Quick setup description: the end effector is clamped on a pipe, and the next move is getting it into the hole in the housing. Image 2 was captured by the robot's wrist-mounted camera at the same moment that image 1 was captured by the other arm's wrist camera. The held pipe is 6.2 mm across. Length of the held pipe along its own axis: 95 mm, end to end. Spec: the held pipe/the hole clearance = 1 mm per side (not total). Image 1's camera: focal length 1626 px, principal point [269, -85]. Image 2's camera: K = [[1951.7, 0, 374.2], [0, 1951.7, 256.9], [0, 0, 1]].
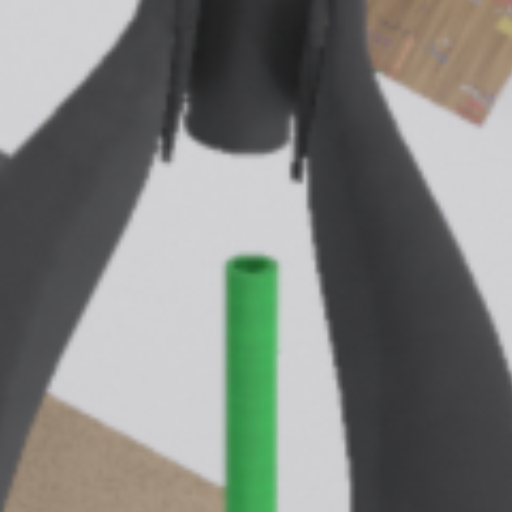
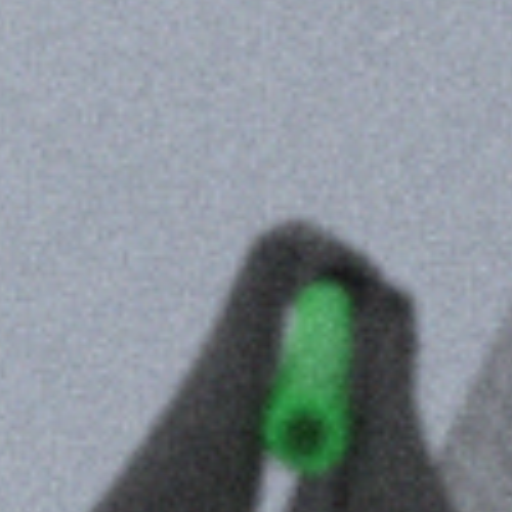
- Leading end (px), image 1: [251, 265]
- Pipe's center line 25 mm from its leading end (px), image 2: [320, 331]
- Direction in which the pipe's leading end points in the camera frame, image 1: [0.00, -0.97, -0.23]
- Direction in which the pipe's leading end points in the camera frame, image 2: [-0.01, -0.08, 1.00]
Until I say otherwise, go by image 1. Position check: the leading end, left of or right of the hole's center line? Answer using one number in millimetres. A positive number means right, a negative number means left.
3.9
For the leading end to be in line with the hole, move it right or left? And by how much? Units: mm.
3.9 mm left
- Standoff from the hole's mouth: 14.6 mm
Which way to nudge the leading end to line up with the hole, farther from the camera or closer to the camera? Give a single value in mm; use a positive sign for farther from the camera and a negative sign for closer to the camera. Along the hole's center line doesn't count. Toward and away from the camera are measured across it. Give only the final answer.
2.1
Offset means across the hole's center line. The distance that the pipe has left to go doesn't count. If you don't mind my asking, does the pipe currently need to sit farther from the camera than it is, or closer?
farther
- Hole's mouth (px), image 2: [342, 293]
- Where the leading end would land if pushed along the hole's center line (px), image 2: [309, 296]
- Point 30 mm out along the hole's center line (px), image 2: [376, 321]
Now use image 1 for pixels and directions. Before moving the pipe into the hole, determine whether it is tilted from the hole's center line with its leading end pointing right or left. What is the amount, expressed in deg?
8 degrees left
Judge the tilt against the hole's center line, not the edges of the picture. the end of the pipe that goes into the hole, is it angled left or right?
left
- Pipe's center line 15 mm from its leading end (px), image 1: [251, 385]
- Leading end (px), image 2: [323, 309]
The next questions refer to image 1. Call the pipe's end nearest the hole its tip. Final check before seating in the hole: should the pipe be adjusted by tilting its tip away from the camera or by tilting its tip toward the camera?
It should be adjusted by tilting its tip 3° toward the camera.
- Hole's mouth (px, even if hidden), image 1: [236, 134]
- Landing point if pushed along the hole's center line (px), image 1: [269, 146]
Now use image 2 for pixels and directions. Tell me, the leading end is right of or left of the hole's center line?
Left
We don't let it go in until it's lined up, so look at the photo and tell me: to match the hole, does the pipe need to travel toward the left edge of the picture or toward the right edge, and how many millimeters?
Toward the right edge, 4.4 mm
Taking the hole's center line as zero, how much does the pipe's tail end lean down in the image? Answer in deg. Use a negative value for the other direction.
-1
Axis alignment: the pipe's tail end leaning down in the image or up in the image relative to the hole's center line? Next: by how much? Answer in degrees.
1 degree up
